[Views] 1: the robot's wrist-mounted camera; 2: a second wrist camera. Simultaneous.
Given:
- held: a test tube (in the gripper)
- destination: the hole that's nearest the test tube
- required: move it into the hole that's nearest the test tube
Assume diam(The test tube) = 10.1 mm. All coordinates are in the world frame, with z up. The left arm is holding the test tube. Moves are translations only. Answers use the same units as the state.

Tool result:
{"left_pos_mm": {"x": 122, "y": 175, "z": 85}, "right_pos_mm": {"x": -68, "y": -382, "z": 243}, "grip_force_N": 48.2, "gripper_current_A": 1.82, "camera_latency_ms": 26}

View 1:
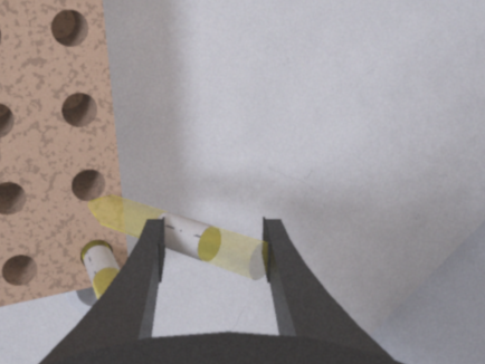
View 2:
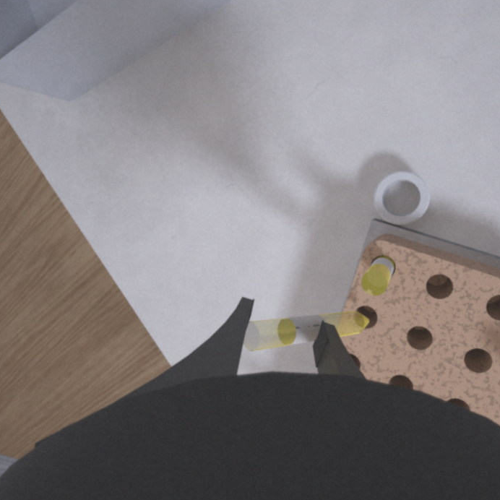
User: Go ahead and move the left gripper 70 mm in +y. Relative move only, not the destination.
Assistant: {"x": 0, "y": 70, "z": 0}
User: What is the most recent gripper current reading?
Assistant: 1.82 A
